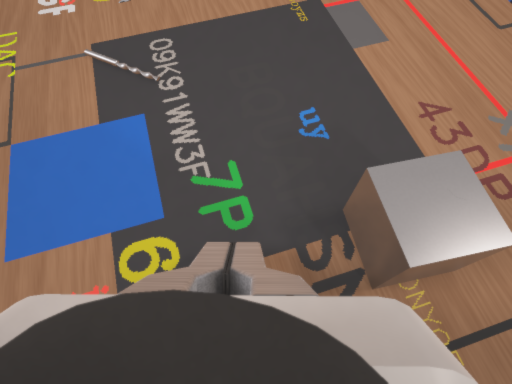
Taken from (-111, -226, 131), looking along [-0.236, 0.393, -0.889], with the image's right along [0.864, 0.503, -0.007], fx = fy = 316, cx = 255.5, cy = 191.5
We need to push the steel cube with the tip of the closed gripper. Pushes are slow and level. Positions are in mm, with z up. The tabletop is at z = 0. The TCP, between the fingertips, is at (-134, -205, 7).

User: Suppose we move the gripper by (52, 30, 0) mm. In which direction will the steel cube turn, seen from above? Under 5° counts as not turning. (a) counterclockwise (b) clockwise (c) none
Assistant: a

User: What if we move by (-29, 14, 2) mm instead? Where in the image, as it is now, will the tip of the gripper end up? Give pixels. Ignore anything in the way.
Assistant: (190, 204)
